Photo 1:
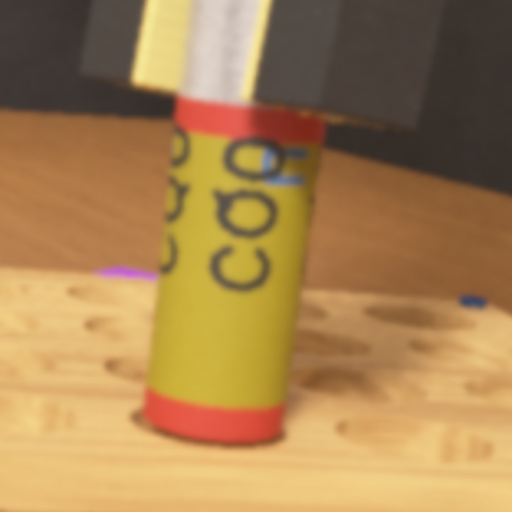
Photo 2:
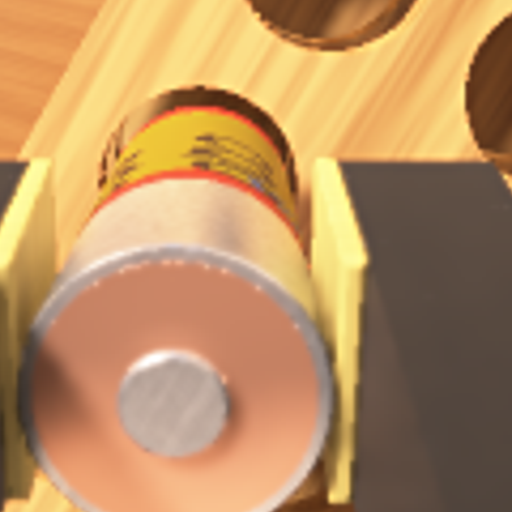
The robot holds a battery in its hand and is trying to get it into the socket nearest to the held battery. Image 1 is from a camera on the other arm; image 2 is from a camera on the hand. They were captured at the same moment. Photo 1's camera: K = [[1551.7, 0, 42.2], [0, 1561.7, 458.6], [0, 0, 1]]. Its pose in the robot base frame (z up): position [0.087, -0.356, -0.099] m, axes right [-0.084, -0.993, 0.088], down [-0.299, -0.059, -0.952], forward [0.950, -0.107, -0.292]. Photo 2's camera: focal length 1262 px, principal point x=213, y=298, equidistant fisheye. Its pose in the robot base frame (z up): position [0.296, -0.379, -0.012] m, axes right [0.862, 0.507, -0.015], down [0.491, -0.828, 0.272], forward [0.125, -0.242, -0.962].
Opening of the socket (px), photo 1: x=208, y=425
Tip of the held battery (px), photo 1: x=212, y=422
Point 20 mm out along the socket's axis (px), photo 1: x=224, y=292
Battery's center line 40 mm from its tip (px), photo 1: x=246, y=151
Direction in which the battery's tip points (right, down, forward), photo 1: [-0.09, 0.95, 0.29]
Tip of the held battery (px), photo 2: x=200, y=193
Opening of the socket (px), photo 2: x=198, y=185
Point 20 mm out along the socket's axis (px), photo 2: x=193, y=221
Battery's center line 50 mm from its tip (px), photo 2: x=185, y=313
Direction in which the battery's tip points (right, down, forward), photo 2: [0.01, -0.27, 0.96]
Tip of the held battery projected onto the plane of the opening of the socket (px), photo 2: x=200, y=192
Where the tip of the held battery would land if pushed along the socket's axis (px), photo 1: x=211, y=424

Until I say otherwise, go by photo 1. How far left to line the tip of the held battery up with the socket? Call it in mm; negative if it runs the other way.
0.5

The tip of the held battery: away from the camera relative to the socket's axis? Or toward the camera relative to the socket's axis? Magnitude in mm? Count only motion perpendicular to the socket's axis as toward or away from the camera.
Away, 0.8 mm

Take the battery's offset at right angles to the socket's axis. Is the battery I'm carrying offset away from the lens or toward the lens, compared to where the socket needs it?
It's offset away from the lens.
